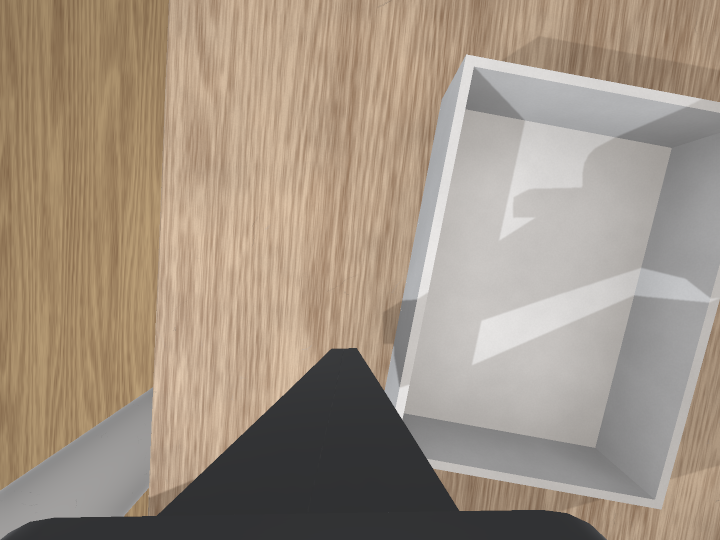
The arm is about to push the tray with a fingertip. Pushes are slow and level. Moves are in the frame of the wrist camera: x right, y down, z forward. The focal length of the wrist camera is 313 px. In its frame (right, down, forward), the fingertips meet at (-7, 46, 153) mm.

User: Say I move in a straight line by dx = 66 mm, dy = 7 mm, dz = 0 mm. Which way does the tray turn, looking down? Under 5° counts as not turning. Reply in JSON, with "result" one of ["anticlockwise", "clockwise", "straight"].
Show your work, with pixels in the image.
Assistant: The push goes from (344, 364) to (478, 379).
In the image, it goes mostly right.
The center of mass is at (534, 286). Projected to the push's height, it's at (545, 288).
The push's line passes below the center of mass.
Pushing right, below the center of mass, turns it counterclockwise.
Answer: {"result": "anticlockwise"}

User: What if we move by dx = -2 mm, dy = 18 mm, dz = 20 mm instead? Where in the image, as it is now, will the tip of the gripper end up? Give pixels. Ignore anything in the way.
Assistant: (343, 386)
